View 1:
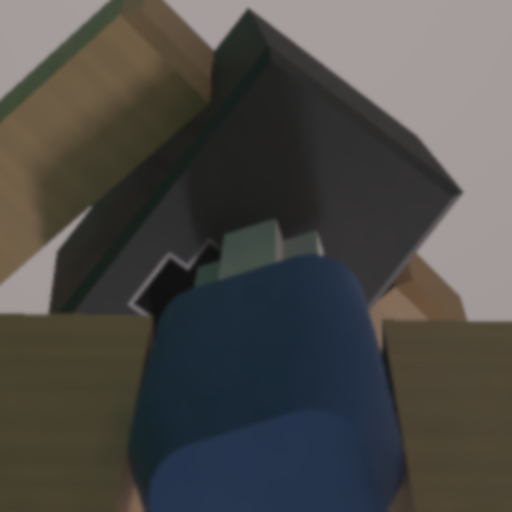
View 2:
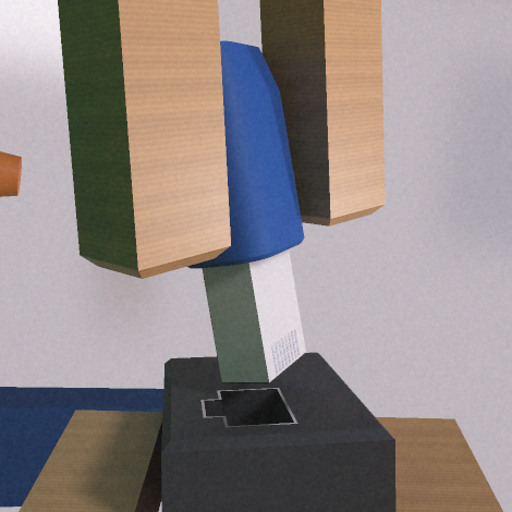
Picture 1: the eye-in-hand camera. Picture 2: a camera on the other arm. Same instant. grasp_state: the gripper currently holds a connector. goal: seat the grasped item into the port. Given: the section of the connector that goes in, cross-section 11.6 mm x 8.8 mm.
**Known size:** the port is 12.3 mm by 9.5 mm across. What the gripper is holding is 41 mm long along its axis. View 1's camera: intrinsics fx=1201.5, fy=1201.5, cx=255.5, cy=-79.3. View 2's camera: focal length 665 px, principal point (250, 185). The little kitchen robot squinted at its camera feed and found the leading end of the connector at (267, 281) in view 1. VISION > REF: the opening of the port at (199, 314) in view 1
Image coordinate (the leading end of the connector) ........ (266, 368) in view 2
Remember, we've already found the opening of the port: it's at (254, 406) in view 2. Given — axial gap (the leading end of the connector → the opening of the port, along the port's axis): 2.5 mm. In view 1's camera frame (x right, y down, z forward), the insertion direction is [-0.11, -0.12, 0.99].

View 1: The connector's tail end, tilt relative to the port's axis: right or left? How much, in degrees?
6° left

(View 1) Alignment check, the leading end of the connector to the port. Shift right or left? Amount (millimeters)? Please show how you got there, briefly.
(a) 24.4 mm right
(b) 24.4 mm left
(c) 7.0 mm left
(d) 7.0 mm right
Leading end at (267, 281), port at (199, 314)
Gap along the axis ≈ 2.5 mm
Pushed straight in, it lands at (264, 270)
Its miss has a component of 72.7 px right
Scale that way ≈ 10.45 px/mm
Offset = 72.7 / 10.45 = 7.0 mm
=> c

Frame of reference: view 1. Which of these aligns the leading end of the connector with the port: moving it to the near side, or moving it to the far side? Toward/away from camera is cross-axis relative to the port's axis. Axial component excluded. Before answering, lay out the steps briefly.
View 1: leading end at (267, 281), port at (199, 314)
View 2: leading end at (266, 368), port at (254, 406)
Let g be the gap along the axis, d the offset away from view 1's camera, and s the offset to the right in view 1
s ≈ 7.0 mm
In view 1 it looks -1.8 mm out along the axis: 0.43 g + 0.9 d - 0.06 s = -1.8
In view 2 it looks 4.7 mm out along the axis: 0.95 g - 0.17 d + 0.26 s = 4.7
Solving: g = 2.5 mm, d = -2.7 mm
=> Far side

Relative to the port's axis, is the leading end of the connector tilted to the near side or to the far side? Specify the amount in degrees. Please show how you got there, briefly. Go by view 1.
Leading end at (267, 281)
30 mm back along its center line: (266, 421)
If it were straight, that would be at (319, 460)
The difference has a component of 48.5 px to the near side
At about 13.43 px/mm, that's 48.5 / 13.43 = 3.6 mm
Its tail end leans asin(3.6 / 30) = 7° that way, so its leading end points to the far side
=> 7° to the far side

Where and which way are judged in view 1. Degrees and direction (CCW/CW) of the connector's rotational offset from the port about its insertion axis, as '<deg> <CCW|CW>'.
34 CW

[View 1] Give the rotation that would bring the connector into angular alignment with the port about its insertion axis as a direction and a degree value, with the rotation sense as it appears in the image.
anticlockwise 34 deg
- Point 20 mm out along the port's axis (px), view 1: (215, 425)
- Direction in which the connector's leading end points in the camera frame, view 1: [0.01, -0.02, 1.00]
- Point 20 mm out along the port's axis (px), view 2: (252, 237)
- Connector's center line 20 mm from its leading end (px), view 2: (240, 216)
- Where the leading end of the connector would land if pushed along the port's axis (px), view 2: (266, 387)
